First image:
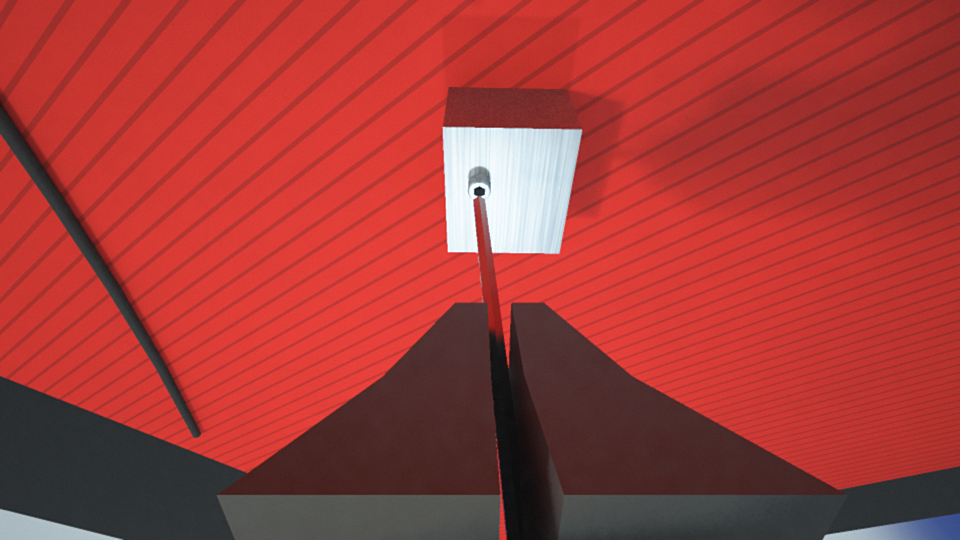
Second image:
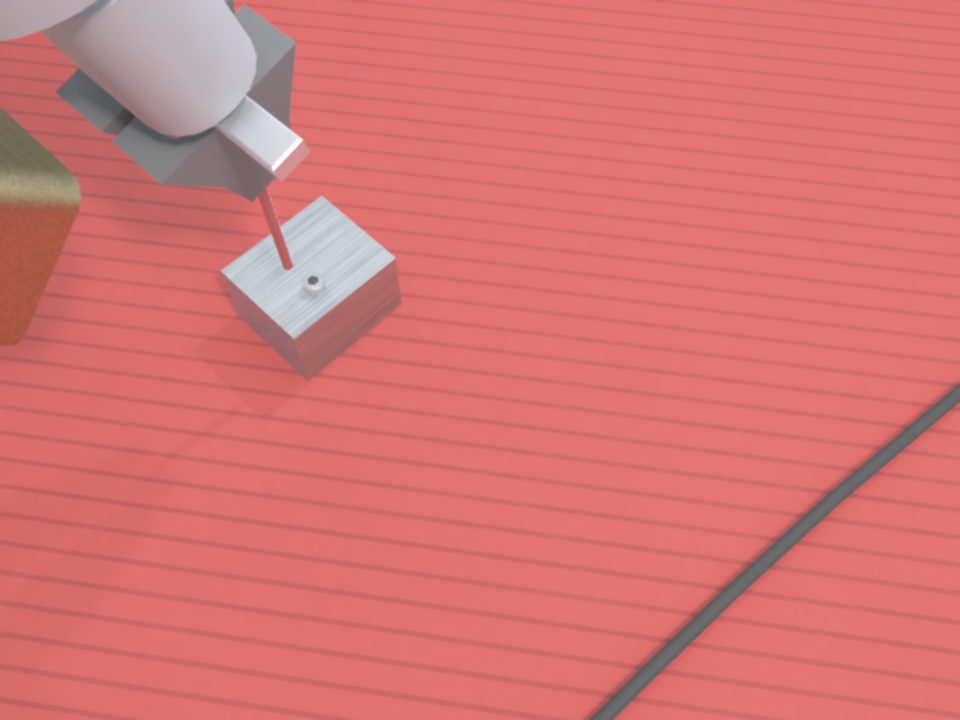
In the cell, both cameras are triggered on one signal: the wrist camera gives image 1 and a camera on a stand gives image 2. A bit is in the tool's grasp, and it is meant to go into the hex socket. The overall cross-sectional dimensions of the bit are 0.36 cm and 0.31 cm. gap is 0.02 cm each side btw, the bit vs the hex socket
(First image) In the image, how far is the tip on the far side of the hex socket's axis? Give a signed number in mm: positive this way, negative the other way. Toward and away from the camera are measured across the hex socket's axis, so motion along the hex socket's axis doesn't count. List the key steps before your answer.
The first image: tip at (479, 201), hex socket at (479, 191)
The second image: tip at (288, 266), hex socket at (313, 280)
Let g be the gap along the axis, d the offset away from the first image's camera, and s the offset to the right in the first image
s ≈ -0.1 mm
In the first image it looks 2.4 mm out along the axis: 0.55 g + 0.84 d = 2.4
In the second image it looks -6.2 mm across the axis (right is positive): 0.87 d - 0.49 s = -6.2
Solving: g = 15.3 mm, d = -7.2 mm
=> -7.2

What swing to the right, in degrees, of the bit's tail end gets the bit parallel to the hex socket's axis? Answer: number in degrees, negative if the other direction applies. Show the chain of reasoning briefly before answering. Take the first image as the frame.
Tip at (479, 201)
50 mm back along its center line: (498, 365)
If it were straight, that would be at (477, 366)
The difference has a component of 20.6 px to the right
At about 5.79 px/mm, that's 20.6 / 5.79 = 3.6 mm
Its tail end leans asin(3.6 / 50) = 4° that way, so its tip points to the left
=> -4
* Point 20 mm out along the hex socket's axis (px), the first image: (479, 234)
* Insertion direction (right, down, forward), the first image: [0.00, -0.68, 0.73]
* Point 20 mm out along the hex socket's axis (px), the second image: (303, 244)
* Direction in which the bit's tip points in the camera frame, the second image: [0.06, 0.54, 0.84]
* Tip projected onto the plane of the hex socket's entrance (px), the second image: (296, 293)
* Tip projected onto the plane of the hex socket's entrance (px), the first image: (479, 170)
